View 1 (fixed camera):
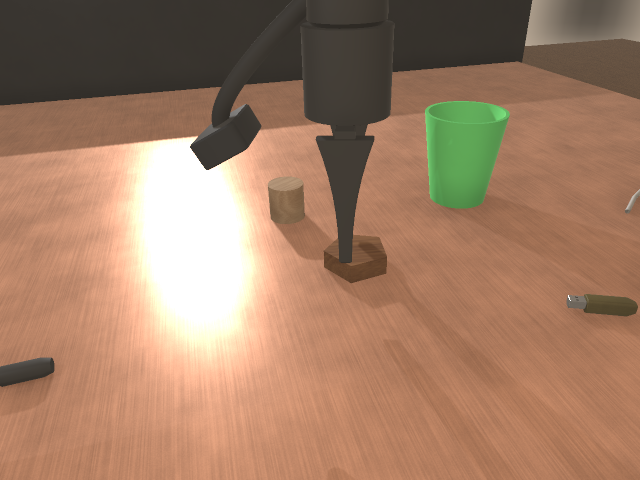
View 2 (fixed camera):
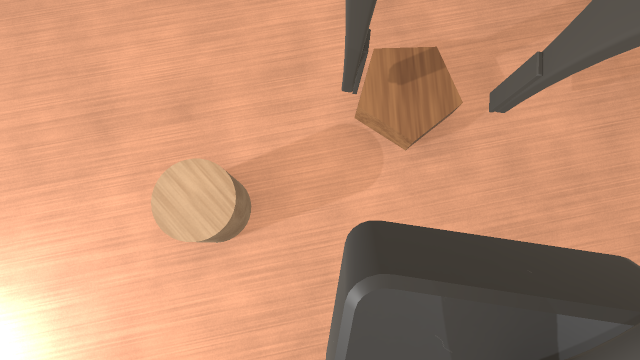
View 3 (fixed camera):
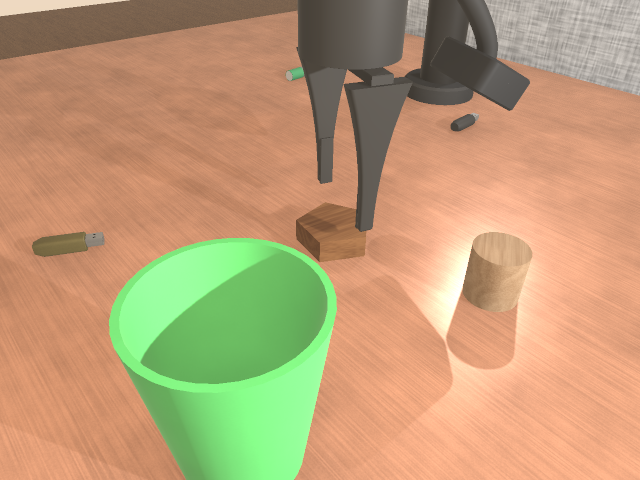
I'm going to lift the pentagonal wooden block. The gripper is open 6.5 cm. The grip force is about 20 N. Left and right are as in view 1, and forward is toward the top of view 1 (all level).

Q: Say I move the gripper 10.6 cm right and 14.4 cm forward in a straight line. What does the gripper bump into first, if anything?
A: The cup
